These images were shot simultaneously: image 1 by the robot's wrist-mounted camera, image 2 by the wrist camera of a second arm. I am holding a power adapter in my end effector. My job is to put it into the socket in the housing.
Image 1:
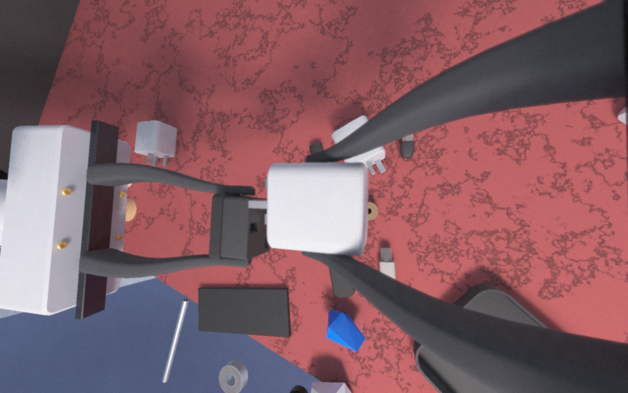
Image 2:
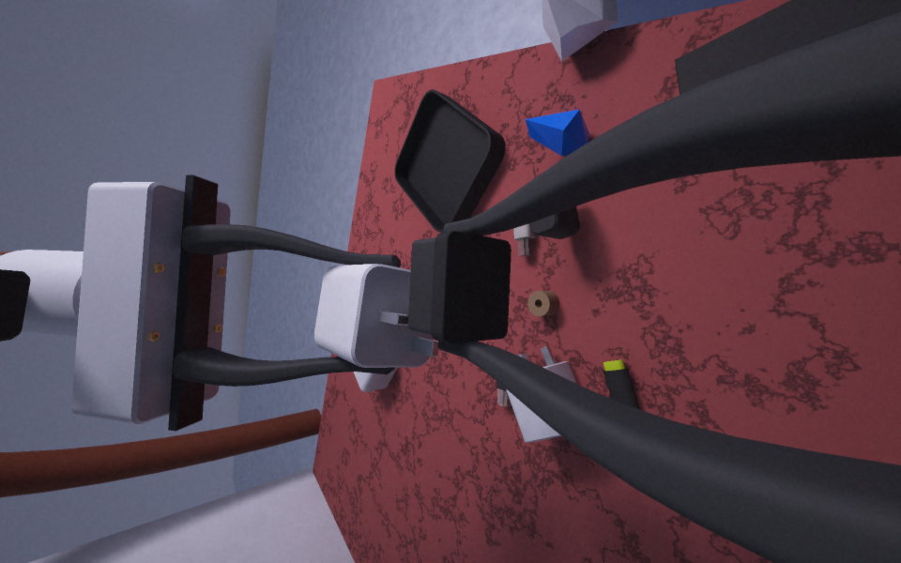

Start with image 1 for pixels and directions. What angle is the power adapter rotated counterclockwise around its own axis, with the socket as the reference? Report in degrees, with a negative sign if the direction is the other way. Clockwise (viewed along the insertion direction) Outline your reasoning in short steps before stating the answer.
Across its leading end, its midline runs from [258, 226] to [258, 178]
Matched to the socket, that would run from [256, 226] to [259, 178]
So it's rolled about 6° counterclockwise
Answer: 6
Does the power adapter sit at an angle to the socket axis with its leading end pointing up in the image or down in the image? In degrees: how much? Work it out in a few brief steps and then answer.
Leading end at [258, 202]
50 mm back along its center line: [341, 205]
If it were straight, that would be at [341, 205]
The difference has a component of 0.0 px down in the image
At about 1.87 px/mm, that's 0.0 / 1.87 = 0.0 mm
Its tail end leans asin(0.0 / 50) = 0° that way
Answer: 0 deg
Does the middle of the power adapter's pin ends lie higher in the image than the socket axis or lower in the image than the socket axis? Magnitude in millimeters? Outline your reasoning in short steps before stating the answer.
Leading end at [258, 202], socket at [260, 226]
Gap along the axis ≈ 1.5 mm
Pushed straight in, it lands at [255, 202]
Its miss has a component of 23.8 px up in the image
Scale that way ≈ 1.65 px/mm
Offset = 23.8 / 1.65 = 14.4 mm
Answer: higher, 14.4 mm
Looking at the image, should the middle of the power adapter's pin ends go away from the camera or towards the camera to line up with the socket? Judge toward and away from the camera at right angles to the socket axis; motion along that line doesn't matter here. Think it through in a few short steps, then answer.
Image 1: leading end at [258, 202], socket at [260, 226]
Image 2: leading end at [421, 321], socket at [439, 286]
Let g be the gap along the axis, d the offset away from image 1's camera, and s the offset downward in image 1
s ≈ -14.4 mm
In image 1 it looks -2.9 mm out along the axis: 0.88 g + 0.47 d + 0.02 s = -2.9
In image 2 it looks 6.9 mm out along the axis: 0.62 g - 0.78 d + 0.04 s = 6.9
Solving: g = 1.5 mm, d = -8.4 mm
Answer: away
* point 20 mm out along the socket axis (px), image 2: [413, 285]
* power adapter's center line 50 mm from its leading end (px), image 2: [365, 311]
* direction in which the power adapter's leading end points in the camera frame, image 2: [0.64, 0.01, -0.77]
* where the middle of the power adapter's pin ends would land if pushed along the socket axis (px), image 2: [423, 322]
